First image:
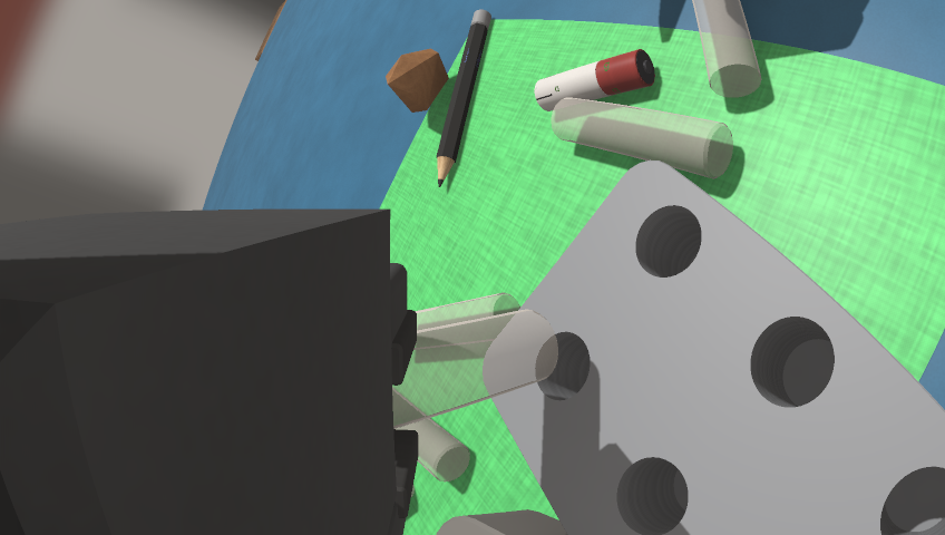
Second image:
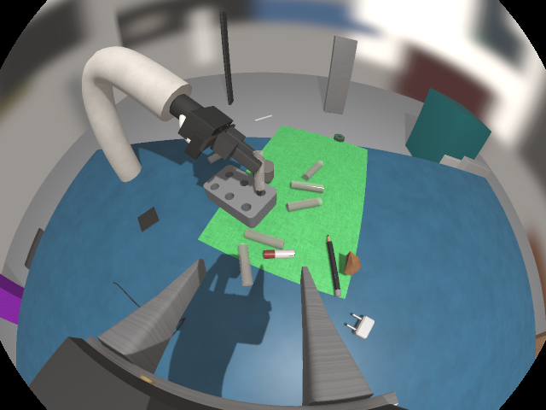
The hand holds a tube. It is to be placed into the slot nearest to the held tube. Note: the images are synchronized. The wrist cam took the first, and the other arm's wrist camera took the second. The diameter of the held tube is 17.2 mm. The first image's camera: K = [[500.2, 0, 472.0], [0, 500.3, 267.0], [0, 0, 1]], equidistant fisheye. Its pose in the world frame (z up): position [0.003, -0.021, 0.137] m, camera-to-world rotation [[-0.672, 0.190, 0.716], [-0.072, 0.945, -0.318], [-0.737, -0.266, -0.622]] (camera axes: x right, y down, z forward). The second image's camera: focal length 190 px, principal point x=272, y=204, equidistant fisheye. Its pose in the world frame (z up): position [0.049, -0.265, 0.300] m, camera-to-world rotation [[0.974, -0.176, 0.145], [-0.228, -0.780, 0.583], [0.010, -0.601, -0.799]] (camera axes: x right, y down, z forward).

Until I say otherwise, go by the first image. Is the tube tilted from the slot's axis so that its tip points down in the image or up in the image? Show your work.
Tip at x=532, y=344
30 mm back along its center line: x=429, y=372
If it were straight, that would be at x=432, y=319
The difference has a component of 52.3 px down in the image
At about 5.06 px/mm, that's 52.3 / 5.06 = 10.3 mm
Its tail end leans asin(10.3 / 30) = 20° that way, so its tip points up in the image
Final answer: Up
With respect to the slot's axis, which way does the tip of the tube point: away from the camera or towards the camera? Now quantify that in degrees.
Away, 1 deg
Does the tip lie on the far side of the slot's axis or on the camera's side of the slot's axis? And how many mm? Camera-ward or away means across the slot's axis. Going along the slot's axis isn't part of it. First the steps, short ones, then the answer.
The first image: tip at x=532, y=344, slot at x=561, y=365
The second image: tip at x=259, y=188, slot at x=260, y=192
Let g be the gap along the axis, d the offset away from the first image's camera, and s the offset downward in the first image
s ≈ -3.5 mm
In the first image it looks 7.6 mm out along the axis: 0.62 g + 0.78 d + 0.02 s = 7.6
In the second image it looks -1.4 mm across the axis (right is positive): 1.0 d + 0.1 s = -1.4
Solving: g = 13.7 mm, d = -1.0 mm
Final answer: Camera's side, 1.0 mm
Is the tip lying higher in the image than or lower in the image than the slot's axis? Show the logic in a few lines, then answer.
Tip at x=532, y=344, slot at x=561, y=365
Gap along the axis ≈ 13.7 mm
Pushed straight in, it lands at x=567, y=353
Its miss has a component of 13.8 px up in the image
Scale that way ≈ 3.9 px/mm
Offset = 13.8 / 3.9 = 3.5 mm
Final answer: Higher
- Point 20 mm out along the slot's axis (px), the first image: x=507, y=354
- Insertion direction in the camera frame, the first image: [0.74, 0.27, 0.62]
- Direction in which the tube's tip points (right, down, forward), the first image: [0.76, -0.08, 0.65]
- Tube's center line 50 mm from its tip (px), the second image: x=258, y=162
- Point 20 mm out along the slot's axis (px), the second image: x=260, y=185
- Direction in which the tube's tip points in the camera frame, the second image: [0.01, 0.84, 0.54]
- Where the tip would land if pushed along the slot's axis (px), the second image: x=260, y=193
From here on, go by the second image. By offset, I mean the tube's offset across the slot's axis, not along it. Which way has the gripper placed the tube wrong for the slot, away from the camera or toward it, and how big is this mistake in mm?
Toward the camera, 3.4 mm.
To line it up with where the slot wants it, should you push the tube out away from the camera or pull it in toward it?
Push out
